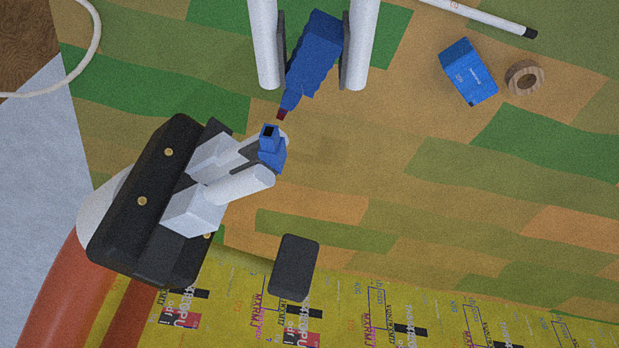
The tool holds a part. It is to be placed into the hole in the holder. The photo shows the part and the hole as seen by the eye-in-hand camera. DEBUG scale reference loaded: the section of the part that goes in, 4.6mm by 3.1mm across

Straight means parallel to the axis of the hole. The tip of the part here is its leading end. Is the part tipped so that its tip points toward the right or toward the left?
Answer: Its tip points toward the left.
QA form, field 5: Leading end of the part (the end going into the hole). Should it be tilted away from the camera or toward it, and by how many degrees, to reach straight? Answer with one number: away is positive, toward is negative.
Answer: -10°
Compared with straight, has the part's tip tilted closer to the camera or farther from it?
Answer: Farther from the camera.
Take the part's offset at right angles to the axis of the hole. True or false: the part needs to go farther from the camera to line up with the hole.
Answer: False
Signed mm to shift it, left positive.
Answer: 5.9 mm
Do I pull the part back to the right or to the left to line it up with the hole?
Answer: left
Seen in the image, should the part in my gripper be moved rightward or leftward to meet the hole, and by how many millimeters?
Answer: Leftward, 5.9 mm
